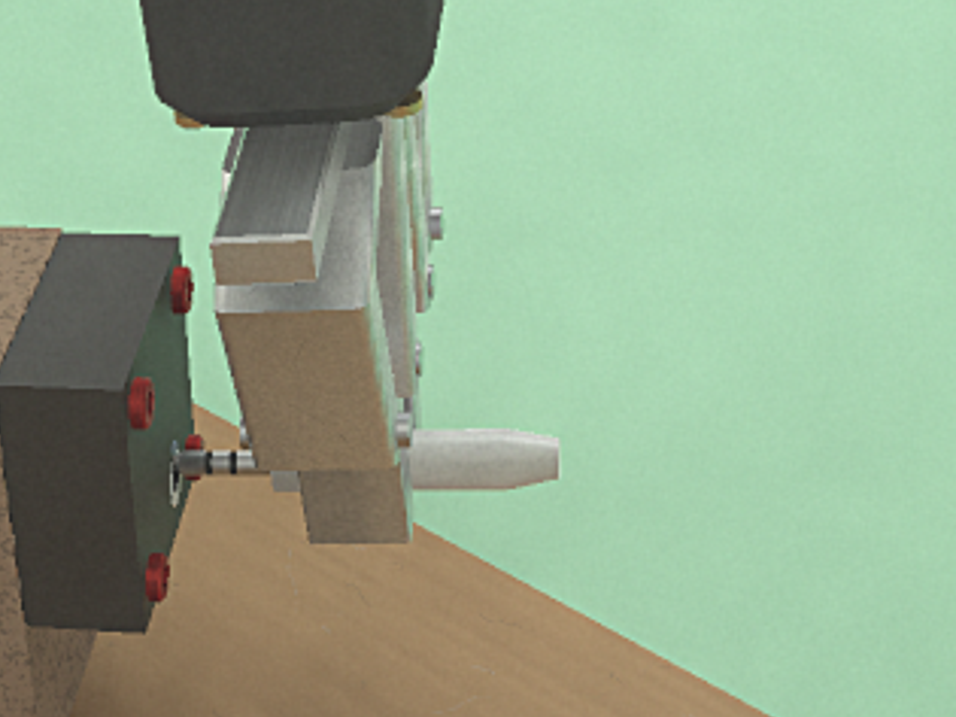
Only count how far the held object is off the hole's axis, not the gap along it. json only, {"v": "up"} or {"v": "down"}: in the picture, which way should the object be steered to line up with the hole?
{"v": "down"}
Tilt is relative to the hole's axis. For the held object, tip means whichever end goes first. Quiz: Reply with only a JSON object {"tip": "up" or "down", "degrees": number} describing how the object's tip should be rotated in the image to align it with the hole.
{"tip": "up", "degrees": 3.5}
